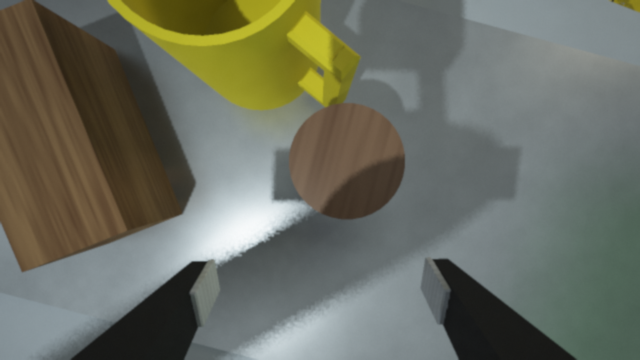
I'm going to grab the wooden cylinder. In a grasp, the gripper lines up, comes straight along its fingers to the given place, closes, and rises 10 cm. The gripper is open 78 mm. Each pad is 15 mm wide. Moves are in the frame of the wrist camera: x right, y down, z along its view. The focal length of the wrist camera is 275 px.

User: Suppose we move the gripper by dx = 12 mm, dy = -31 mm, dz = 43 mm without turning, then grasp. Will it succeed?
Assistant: Yes.

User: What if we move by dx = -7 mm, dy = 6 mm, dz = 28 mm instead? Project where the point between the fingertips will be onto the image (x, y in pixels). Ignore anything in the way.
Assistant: (304, 266)

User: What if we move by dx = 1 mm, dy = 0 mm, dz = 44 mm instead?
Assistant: (321, 246)
